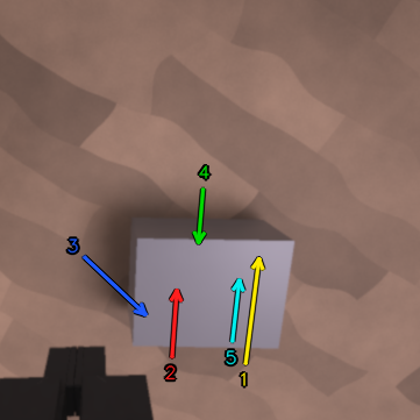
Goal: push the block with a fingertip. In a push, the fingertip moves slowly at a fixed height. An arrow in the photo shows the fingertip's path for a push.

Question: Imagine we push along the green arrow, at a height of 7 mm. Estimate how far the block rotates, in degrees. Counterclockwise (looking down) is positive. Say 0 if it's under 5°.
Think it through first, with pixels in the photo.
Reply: The push goes from (203, 189) to (198, 242).
In the photo, it goes mostly down.
The center of mass is at (201, 279). Projected to the push's height, it's at (195, 270).
The push's line passes through the center of mass.
Pushing down, through the center of mass, slides it with almost no turn.
Answer: 0
